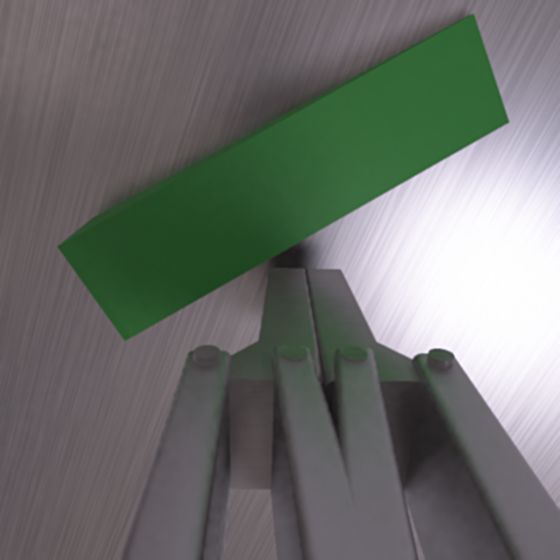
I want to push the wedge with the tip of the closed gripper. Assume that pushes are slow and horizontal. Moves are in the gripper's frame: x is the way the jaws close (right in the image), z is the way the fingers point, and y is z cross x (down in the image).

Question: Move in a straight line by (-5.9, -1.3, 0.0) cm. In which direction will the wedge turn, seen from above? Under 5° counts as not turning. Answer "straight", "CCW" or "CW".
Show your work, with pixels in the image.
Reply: The push goes from (303, 309) to (78, 260).
In the image, it goes mostly left.
The center of mass is at (243, 202).
The push's line passes below the center of mass.
Pushing left, below the center of mass, turns it clockwise.
Answer: CW

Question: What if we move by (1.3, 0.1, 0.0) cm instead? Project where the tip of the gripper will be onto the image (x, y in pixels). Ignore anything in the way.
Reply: (350, 313)

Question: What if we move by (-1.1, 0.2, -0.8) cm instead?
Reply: (261, 329)

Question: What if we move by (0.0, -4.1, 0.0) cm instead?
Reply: (310, 155)
